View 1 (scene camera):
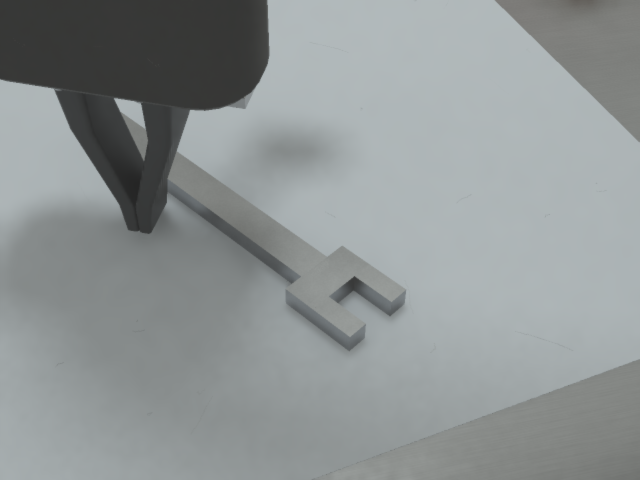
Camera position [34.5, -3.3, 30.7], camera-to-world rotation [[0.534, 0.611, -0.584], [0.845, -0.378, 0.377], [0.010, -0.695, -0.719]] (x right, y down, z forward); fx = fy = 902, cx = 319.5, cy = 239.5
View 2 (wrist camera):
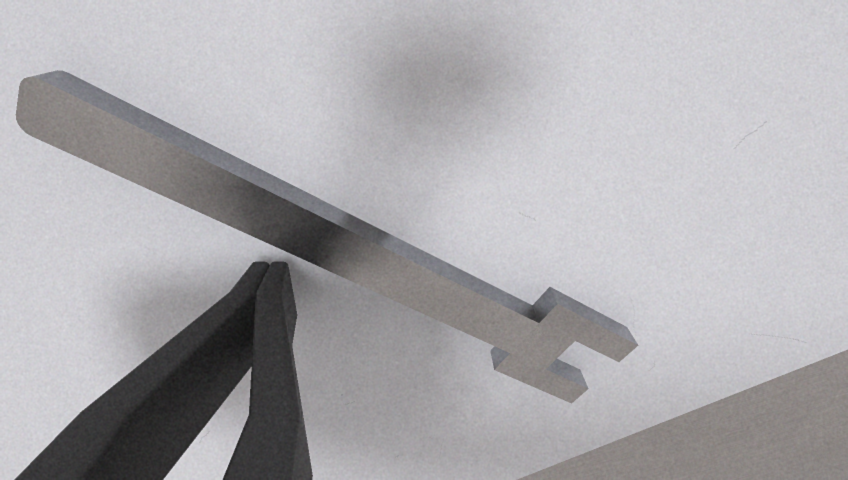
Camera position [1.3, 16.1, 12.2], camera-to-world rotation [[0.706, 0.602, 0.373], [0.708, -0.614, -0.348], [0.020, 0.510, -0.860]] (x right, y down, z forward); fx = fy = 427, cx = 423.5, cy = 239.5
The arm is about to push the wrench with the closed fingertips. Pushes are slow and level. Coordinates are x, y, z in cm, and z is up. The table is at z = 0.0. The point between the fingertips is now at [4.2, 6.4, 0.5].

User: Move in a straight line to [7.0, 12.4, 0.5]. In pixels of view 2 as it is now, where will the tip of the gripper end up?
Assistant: [461, 231]

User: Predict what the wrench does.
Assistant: It slides, and turns clockwise by about 25° (seen from above).
